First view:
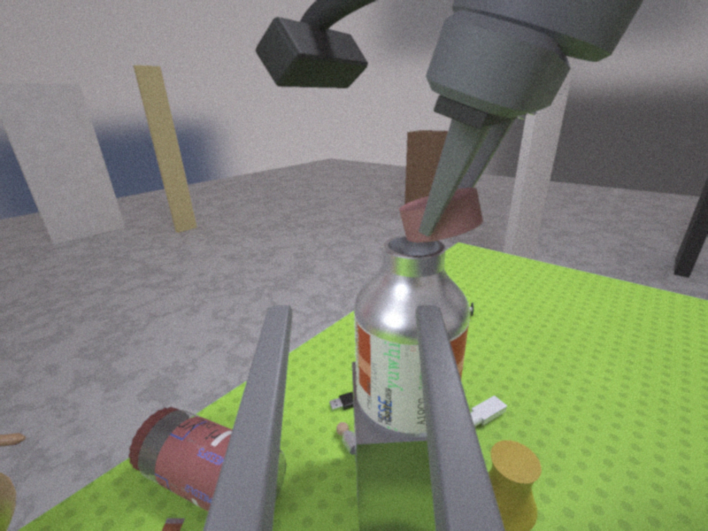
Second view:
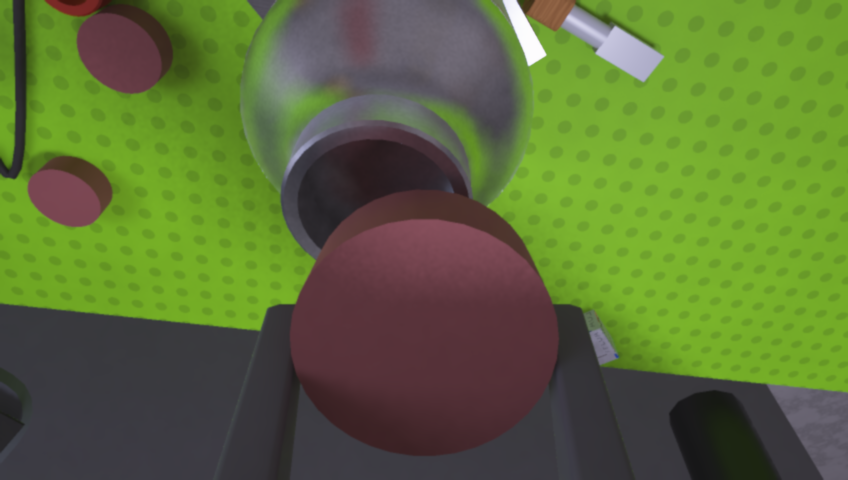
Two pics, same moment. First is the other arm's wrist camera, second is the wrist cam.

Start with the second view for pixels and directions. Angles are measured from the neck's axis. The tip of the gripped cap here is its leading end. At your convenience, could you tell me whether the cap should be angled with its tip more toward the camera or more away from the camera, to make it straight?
Toward
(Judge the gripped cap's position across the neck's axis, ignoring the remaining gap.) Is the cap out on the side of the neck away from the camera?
Yes
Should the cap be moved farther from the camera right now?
No
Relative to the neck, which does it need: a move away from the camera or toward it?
toward
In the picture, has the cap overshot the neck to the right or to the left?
It has overshot to the right.
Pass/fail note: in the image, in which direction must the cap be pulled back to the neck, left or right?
Left
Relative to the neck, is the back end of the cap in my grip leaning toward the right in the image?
No
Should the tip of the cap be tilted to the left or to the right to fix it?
The tip should be tilted to the left.
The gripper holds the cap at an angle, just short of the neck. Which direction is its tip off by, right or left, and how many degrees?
Right, 2 degrees
